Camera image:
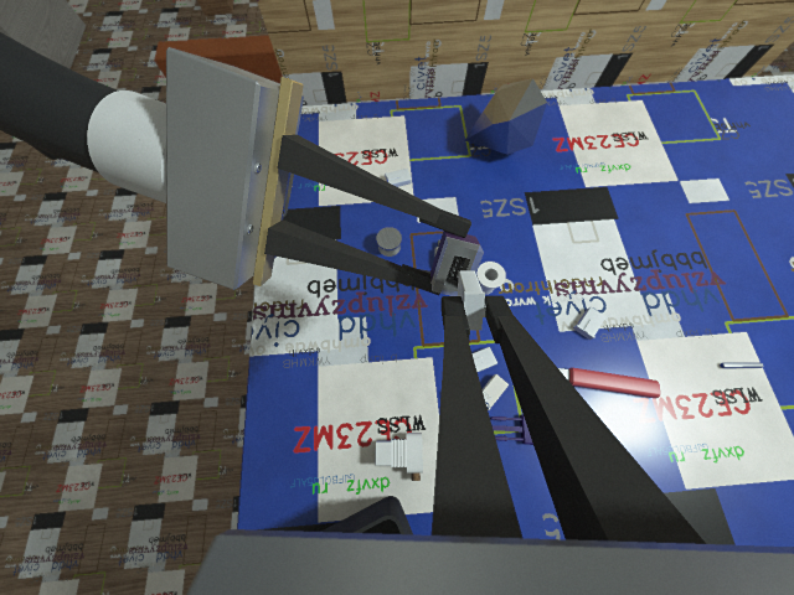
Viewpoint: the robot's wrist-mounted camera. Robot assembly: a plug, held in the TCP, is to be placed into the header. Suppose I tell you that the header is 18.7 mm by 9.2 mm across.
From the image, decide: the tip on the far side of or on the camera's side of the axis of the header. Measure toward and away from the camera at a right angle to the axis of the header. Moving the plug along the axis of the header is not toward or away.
far side
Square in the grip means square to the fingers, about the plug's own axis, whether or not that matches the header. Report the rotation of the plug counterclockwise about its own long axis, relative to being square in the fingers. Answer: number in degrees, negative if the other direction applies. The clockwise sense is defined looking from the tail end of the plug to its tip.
0
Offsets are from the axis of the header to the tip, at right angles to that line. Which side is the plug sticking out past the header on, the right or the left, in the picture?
right
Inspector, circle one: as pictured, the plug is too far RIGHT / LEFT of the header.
Right
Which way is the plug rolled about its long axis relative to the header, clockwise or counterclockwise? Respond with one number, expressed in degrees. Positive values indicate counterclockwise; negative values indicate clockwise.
+16
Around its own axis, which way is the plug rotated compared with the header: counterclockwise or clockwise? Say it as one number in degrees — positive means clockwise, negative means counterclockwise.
-16
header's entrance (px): [457, 272]
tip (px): [465, 286]
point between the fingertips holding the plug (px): [472, 303]
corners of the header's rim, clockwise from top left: [454, 255], [470, 259], [459, 289], [444, 285]
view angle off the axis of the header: 24°
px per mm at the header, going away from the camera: 1.6
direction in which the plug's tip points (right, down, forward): [0.06, -0.47, 0.88]
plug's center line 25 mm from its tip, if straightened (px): [472, 309]
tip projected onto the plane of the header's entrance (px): [463, 278]
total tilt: 0°
